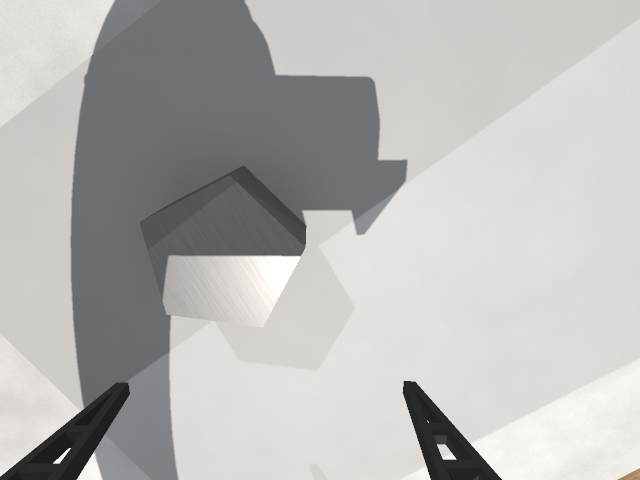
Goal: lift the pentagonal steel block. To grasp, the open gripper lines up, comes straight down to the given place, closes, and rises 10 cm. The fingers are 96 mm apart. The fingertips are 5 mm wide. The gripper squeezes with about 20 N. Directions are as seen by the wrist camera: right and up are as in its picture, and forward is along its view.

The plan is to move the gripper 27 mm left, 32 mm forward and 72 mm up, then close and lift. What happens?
The fingers miss it, and close on air.

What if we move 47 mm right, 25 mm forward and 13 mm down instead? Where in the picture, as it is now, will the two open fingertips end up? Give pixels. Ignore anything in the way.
[271, 397] and [501, 395]

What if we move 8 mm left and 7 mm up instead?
[106, 368] and [381, 367]

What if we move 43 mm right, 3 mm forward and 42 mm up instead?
[252, 267] and [518, 268]

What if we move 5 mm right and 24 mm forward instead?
[169, 365] and [402, 365]
